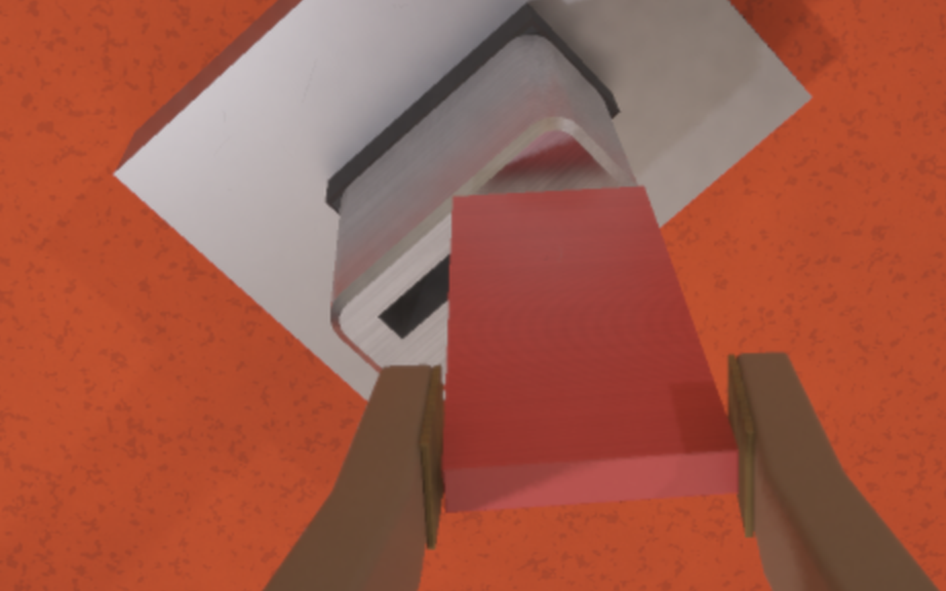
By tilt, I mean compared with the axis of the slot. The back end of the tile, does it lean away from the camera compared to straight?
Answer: No
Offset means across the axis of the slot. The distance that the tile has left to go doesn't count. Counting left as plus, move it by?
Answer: 17.2 mm
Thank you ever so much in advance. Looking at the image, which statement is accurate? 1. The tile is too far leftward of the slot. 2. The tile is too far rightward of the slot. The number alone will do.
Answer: 2
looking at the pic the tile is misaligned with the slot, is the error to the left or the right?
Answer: to the right
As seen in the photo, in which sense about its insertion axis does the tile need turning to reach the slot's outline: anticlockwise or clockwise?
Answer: anticlockwise
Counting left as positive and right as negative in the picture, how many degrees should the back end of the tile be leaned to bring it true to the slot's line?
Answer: -2°
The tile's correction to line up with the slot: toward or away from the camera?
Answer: Away
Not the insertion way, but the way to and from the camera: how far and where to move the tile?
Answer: 11.8 mm farther from the camera
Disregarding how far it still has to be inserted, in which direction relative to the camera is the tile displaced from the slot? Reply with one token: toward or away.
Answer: toward
